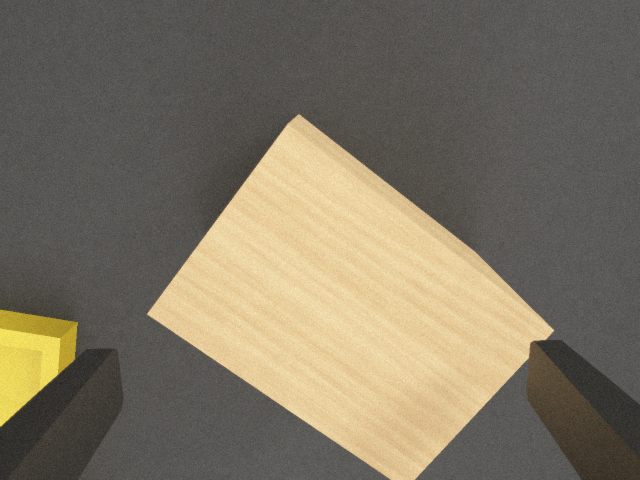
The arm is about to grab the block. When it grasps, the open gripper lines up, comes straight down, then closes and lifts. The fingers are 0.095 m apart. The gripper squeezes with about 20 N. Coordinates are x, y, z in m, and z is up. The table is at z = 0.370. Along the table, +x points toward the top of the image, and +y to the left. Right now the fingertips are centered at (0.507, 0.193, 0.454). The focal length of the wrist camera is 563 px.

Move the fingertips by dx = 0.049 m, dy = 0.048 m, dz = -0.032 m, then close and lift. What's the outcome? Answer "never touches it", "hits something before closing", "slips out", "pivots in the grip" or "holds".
hits something before closing

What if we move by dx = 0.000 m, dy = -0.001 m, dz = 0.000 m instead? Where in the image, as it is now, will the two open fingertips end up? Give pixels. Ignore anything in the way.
(126, 375) and (533, 367)

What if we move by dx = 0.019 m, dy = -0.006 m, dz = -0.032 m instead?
(176, 256) and (515, 250)

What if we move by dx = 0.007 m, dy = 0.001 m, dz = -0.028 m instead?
(150, 304) and (491, 298)

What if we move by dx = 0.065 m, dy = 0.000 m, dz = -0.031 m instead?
(140, 90) and (507, 82)
